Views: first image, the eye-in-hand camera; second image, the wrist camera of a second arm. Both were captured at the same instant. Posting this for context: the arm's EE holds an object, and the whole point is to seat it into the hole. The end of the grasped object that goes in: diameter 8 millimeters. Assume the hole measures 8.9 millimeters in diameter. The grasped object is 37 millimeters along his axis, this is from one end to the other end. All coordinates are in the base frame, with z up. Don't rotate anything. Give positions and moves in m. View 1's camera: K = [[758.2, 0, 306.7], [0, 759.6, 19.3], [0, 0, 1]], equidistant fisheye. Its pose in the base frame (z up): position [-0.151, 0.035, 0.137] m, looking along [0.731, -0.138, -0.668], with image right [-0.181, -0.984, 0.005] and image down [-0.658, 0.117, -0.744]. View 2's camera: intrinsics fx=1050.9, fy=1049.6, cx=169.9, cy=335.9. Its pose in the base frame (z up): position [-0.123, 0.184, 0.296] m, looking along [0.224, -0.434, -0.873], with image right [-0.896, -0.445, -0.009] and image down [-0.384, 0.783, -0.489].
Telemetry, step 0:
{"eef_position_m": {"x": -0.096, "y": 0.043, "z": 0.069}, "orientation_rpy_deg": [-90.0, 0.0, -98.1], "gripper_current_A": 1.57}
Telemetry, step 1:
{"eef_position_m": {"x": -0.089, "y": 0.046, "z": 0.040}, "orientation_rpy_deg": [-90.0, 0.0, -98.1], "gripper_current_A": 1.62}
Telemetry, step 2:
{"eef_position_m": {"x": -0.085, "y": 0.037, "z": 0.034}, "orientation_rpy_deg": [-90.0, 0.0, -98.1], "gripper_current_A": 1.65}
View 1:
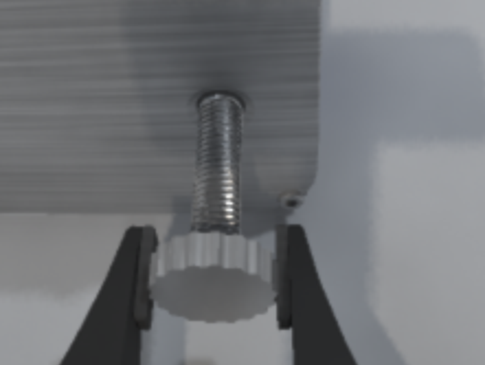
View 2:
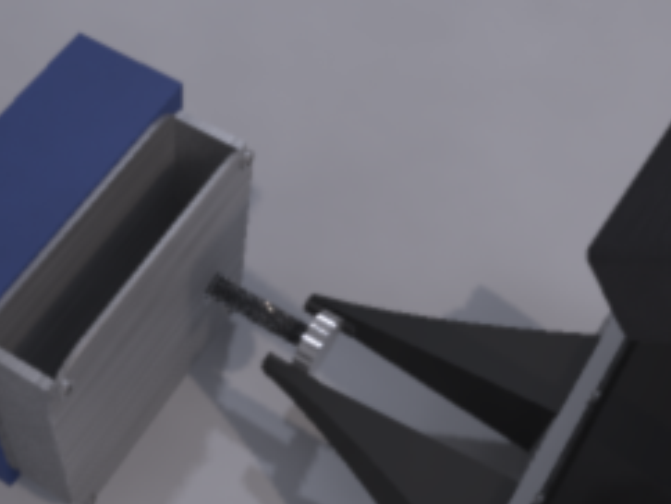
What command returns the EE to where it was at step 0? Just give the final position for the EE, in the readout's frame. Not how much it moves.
{"x": -0.096, "y": 0.043, "z": 0.069}
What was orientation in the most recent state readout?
[-90.0, 0.0, -98.1]
